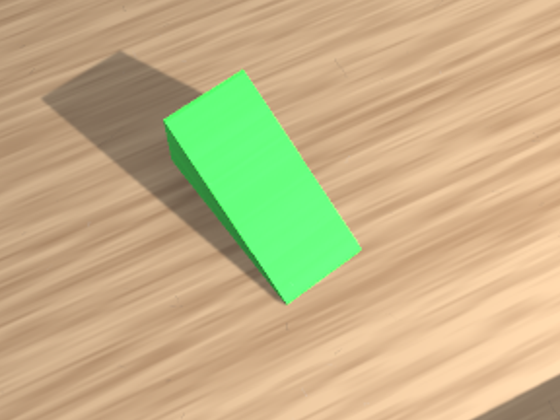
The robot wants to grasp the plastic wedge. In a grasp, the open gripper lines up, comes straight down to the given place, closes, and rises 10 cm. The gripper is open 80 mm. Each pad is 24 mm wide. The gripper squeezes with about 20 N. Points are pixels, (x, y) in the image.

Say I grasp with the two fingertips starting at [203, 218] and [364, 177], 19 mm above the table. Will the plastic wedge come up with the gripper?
No.
